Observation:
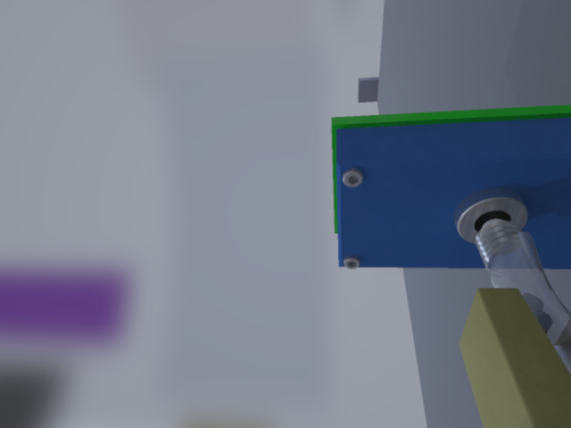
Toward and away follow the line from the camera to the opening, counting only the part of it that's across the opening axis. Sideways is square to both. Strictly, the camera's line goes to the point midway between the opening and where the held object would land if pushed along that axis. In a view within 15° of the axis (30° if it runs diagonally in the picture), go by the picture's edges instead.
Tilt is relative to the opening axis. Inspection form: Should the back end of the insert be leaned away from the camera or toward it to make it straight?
The back end should be leaned 6° away from the camera.

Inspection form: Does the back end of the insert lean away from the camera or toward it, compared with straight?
The back end leans 6° toward the camera.
